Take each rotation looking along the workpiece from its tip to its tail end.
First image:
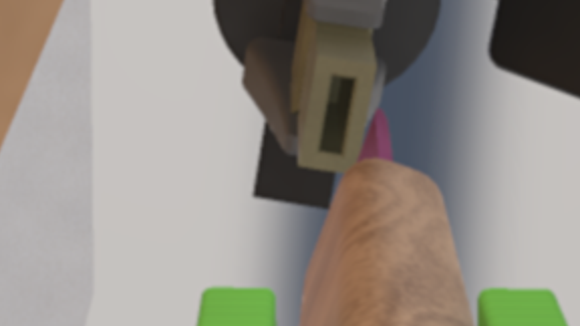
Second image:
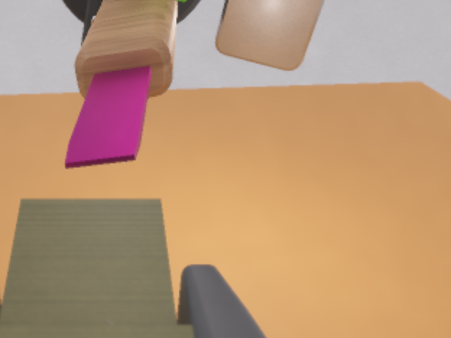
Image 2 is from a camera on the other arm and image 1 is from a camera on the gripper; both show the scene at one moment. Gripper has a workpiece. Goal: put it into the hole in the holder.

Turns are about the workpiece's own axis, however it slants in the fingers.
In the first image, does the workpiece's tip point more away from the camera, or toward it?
away
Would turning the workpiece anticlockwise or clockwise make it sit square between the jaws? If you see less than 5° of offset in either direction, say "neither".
clockwise
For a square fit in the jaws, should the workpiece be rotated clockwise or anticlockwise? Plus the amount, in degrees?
20.5° clockwise
